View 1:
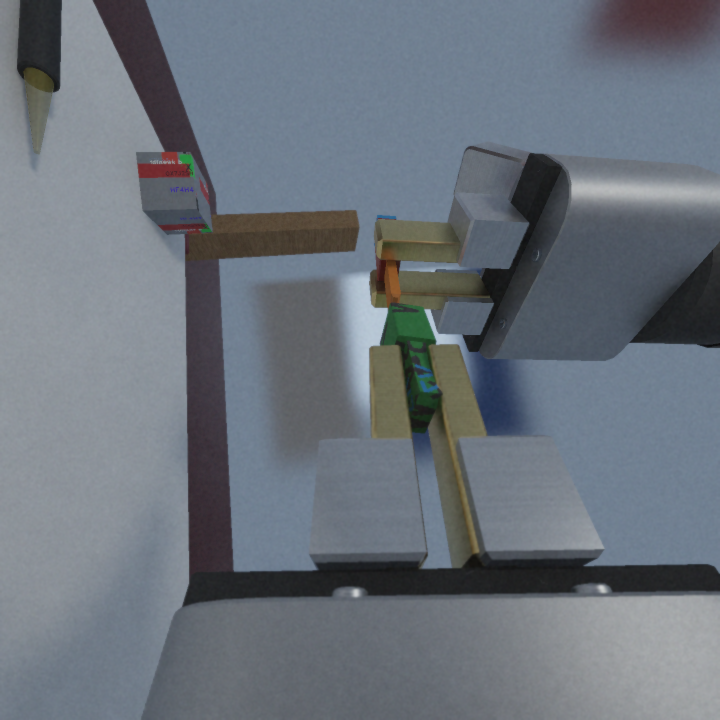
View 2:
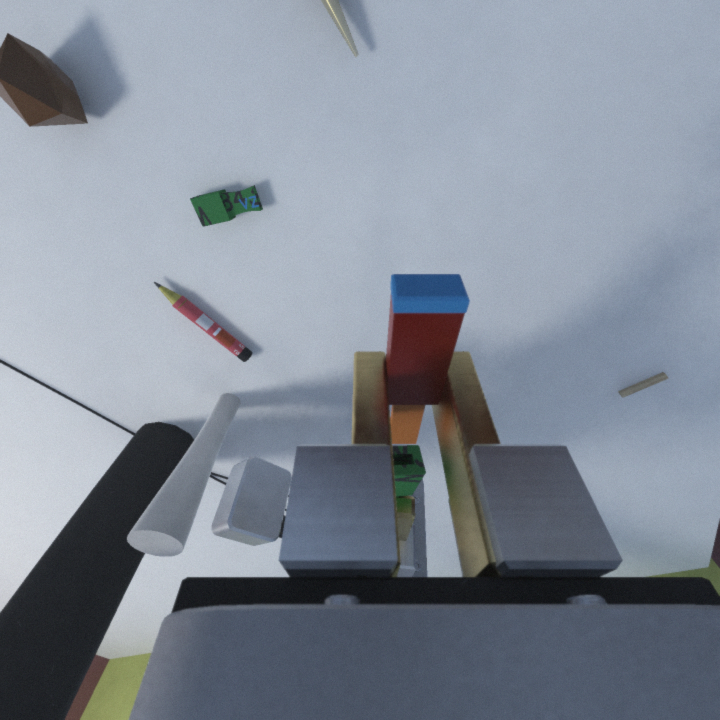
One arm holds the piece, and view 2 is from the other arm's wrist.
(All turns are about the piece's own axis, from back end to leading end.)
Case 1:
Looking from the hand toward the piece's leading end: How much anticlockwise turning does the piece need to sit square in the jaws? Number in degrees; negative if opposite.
11

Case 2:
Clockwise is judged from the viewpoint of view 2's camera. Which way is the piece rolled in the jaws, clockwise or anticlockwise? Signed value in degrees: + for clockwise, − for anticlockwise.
-11

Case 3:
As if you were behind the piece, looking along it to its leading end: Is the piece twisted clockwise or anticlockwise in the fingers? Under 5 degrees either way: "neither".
clockwise

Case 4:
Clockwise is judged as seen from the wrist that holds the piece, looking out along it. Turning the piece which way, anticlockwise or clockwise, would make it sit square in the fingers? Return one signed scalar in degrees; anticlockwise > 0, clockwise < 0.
11

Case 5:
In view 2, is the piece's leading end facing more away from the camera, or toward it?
toward
